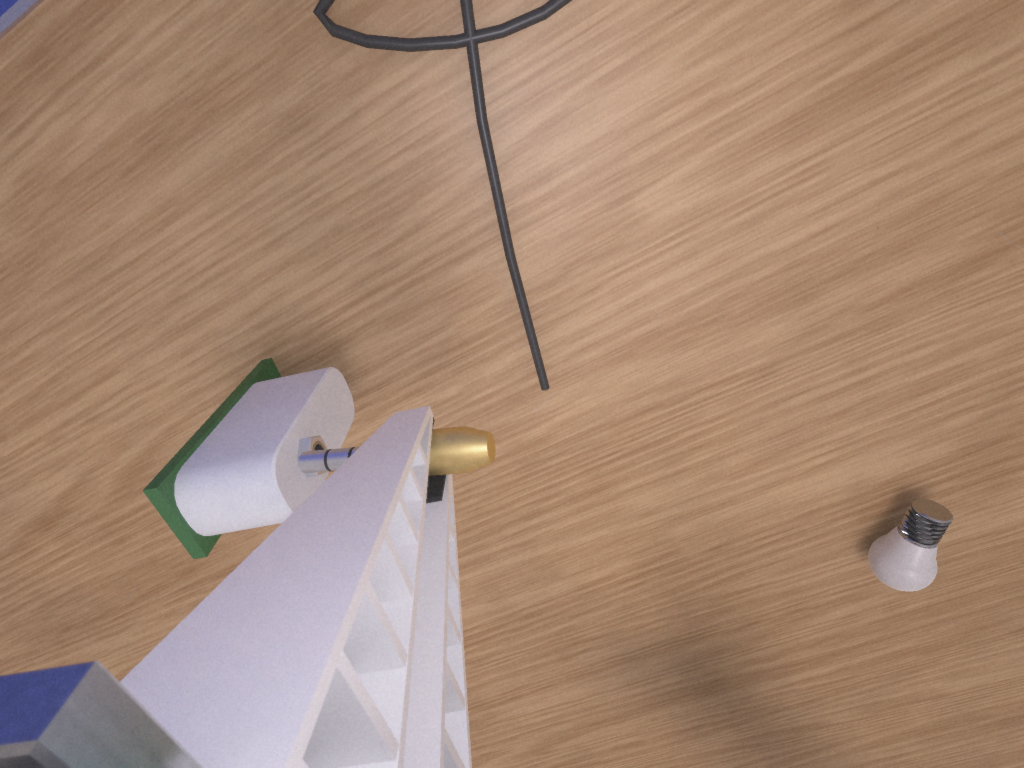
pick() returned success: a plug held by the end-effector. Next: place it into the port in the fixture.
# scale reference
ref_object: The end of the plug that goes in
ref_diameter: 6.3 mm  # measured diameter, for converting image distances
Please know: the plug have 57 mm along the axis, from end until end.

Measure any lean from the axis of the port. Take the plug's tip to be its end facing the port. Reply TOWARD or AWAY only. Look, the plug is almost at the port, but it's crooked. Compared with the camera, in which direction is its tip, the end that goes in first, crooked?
AWAY

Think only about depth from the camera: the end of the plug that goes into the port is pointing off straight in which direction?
Away from the camera

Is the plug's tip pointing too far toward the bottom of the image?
No

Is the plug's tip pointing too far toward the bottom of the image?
No

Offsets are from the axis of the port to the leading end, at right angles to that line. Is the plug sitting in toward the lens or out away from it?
in

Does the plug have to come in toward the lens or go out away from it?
out
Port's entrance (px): (319, 454)
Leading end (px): (302, 462)
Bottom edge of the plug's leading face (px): (303, 470)
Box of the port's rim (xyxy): [314, 444, 325, 465]
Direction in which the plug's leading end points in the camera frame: [-0.97, 0.10, 0.23]
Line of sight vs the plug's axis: 54.9 degrees
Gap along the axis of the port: 4.8 mm
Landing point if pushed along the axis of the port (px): (287, 465)
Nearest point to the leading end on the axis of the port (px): (333, 452)
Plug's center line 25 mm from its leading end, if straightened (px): (384, 446)
